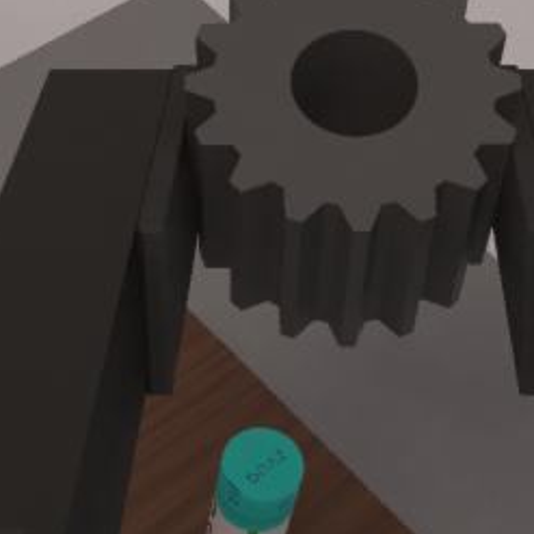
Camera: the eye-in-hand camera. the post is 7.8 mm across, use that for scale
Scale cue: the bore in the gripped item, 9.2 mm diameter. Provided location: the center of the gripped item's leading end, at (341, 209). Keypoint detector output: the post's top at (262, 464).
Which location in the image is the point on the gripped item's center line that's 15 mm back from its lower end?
(351, 109)

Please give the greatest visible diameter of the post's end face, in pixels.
82 px

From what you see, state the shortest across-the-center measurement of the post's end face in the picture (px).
72 px

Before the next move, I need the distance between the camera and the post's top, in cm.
16.7 cm

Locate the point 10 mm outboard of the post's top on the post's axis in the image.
(276, 408)

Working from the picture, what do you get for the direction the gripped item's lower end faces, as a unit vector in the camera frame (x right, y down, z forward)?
[-0.05, 0.54, 0.84]

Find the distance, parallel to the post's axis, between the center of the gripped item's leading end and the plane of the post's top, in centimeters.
3.60 cm

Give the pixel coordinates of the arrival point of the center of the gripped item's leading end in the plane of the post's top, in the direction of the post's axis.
(281, 439)

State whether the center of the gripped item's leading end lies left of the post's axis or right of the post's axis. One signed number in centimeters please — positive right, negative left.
+0.12

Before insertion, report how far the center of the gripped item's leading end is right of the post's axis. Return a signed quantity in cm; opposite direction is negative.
+0.12

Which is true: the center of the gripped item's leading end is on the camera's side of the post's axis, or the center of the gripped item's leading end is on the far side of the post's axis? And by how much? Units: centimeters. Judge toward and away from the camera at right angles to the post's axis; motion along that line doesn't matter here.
far side, 0.31 cm

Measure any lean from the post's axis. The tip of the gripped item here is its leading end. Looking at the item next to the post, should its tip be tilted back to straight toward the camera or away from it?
Its tip should be tilted back toward the camera.

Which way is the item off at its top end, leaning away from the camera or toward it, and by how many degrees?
Toward the camera, 10°

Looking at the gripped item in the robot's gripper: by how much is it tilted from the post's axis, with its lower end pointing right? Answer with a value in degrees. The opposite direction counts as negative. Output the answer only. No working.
+4
